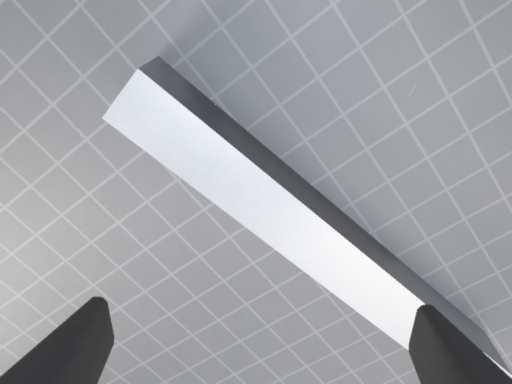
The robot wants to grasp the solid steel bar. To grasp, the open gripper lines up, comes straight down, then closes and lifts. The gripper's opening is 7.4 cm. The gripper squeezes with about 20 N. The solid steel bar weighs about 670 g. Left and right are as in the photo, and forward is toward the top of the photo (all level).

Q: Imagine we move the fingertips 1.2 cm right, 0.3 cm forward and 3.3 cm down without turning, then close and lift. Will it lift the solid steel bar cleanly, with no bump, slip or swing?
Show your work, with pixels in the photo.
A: Open fingertips: (184, 238) and (420, 243)
Their height above the table: 3.4 cm
Way in: clear.
Between the pads: nothing. They close 0.9 cm short of it.
Answer: No.
